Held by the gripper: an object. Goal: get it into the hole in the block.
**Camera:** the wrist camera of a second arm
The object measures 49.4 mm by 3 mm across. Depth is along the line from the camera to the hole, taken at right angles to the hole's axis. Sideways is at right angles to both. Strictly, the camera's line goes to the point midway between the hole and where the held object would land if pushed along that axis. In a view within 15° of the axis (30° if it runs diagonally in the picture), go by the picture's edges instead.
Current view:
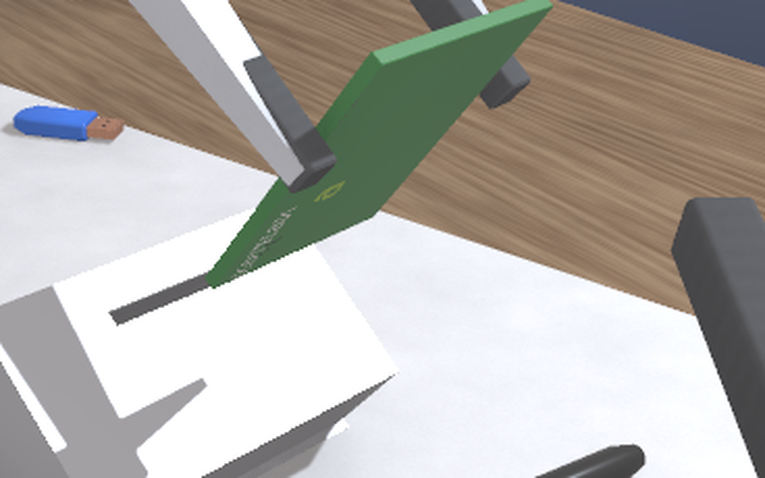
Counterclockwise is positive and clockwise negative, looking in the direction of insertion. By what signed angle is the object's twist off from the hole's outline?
+2°

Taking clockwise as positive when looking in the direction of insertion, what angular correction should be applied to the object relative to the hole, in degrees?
2°

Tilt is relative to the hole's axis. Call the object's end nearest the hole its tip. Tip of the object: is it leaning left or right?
Right.

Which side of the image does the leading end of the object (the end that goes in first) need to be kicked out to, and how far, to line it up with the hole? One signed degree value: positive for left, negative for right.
2°

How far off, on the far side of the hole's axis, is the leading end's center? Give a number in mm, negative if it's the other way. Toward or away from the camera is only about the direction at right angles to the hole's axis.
-10.2

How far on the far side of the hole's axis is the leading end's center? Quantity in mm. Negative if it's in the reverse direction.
-10.2
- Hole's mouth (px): x=195, y=284
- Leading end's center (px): x=293, y=246
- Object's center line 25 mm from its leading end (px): x=349, y=175
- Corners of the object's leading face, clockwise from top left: x=203, y=278, x=364, y=207, x=373, y=217, x=212, y=290
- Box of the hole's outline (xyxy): [109, 248, 273, 325]
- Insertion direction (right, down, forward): [-0.41, 0.51, 0.75]
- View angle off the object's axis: 45 deg
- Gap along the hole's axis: 43.1 mm
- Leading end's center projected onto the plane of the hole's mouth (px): x=207, y=340
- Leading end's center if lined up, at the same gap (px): x=276, y=186
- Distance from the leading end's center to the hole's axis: 14.9 mm
